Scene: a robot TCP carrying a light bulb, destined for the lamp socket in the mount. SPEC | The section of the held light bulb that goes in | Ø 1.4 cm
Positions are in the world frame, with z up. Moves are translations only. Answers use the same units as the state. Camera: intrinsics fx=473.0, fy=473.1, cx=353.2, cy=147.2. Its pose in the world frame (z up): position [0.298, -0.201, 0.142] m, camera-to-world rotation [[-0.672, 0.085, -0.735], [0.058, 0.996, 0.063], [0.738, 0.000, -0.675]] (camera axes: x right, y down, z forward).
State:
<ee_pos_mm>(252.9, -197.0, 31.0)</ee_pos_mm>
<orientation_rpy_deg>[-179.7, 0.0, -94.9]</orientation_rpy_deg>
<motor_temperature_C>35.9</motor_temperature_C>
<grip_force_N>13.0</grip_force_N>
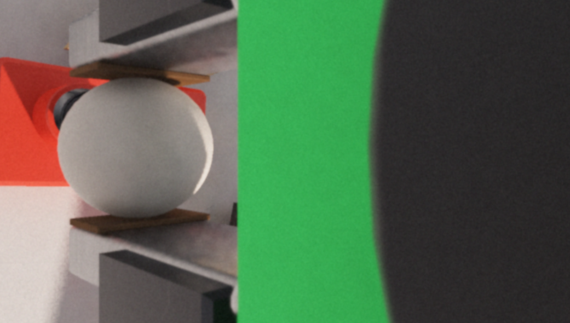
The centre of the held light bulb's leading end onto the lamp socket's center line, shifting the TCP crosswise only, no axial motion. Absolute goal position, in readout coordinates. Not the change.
(252.8, -197.1, 31.0)
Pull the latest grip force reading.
13.0 N
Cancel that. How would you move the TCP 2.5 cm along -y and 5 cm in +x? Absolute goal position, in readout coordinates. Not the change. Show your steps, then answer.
Now at (252.9, -197.0, 31.0)
Move by (50.0, -25.0, 0.0)
x: 252.9 + 50.0 = 302.9
y: -197.0 - 25.0 = -222.0
z: 31.0 + 0.0 = 31.0
Final answer: (302.9, -222.0, 31.0)
